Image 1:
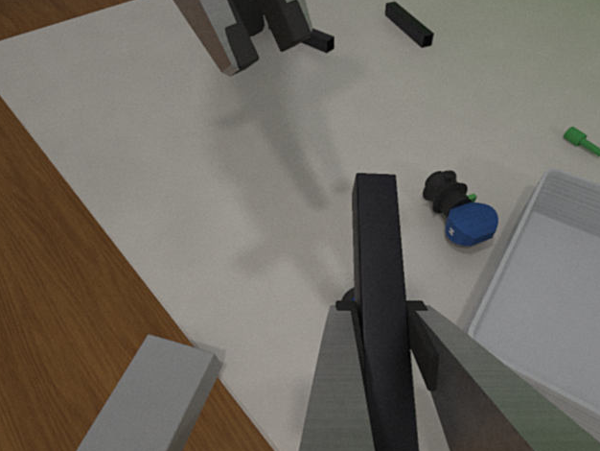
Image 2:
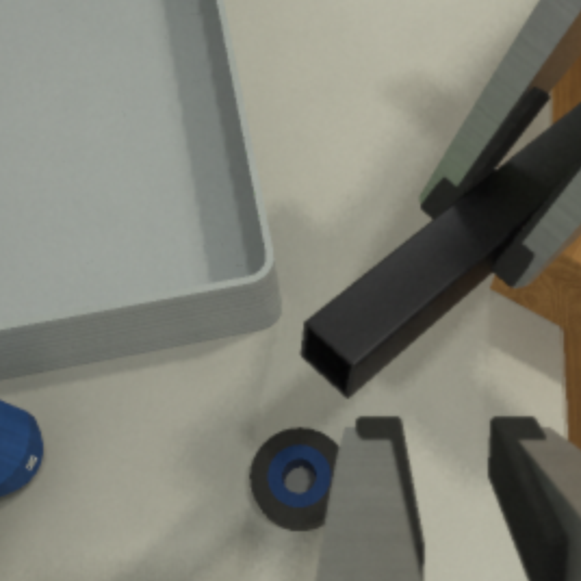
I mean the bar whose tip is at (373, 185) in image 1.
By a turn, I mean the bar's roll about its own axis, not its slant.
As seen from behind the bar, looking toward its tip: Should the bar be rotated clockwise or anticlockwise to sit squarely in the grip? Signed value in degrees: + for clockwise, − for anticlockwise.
-4

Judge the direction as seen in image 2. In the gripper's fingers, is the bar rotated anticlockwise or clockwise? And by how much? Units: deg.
4° anticlockwise

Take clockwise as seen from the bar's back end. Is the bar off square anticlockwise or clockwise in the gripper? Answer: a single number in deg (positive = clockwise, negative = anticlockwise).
4
